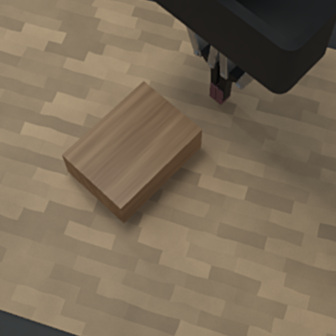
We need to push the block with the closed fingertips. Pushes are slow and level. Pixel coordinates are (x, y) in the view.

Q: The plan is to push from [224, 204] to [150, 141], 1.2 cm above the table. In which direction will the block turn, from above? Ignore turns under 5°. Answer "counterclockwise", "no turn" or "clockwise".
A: counterclockwise
